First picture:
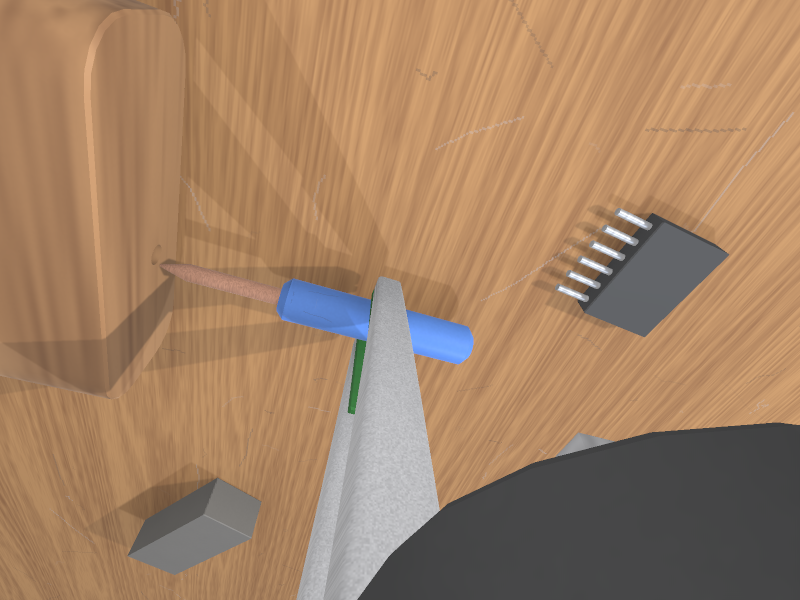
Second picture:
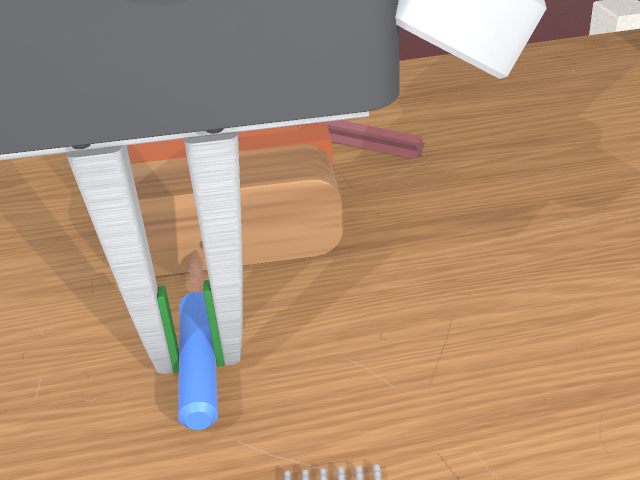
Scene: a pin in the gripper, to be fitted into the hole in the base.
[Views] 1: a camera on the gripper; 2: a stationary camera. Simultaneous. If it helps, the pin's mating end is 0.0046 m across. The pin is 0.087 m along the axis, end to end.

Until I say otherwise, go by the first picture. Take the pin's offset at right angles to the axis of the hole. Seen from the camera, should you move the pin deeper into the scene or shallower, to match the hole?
Shallower

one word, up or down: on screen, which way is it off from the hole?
down

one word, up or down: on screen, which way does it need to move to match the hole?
up

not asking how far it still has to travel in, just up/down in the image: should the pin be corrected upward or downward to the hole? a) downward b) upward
b
